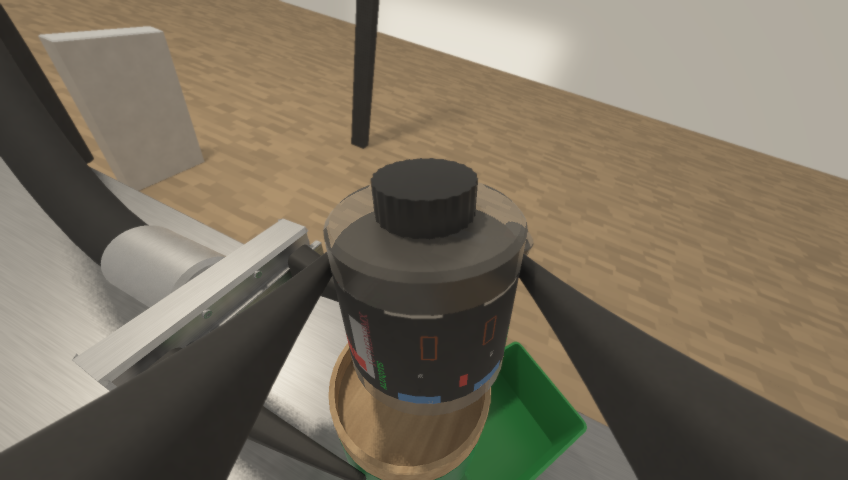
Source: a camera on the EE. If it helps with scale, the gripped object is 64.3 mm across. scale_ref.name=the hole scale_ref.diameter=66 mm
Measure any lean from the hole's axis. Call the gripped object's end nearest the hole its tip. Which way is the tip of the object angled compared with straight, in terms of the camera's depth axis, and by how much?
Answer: Toward the camera, 5°

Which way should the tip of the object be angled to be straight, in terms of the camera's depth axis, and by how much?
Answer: Away from the camera, 5°

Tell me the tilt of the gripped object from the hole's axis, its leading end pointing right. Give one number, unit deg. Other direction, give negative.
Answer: 2

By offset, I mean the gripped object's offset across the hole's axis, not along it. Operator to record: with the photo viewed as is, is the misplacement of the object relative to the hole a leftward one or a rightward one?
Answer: Rightward

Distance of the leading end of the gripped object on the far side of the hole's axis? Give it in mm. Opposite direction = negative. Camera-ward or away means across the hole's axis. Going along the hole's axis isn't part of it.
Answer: 8.3

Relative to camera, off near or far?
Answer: Far
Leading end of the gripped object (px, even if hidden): (427, 342)
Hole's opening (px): (410, 377)
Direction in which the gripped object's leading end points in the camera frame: [0.02, 0.84, 0.55]
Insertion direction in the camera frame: [-0.02, 0.78, 0.62]
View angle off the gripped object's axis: 38 deg
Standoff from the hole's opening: 14.6 mm
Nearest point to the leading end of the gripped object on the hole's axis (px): (410, 359)
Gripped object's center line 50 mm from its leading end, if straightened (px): (431, 257)
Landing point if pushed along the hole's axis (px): (426, 360)
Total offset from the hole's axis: 10.9 mm
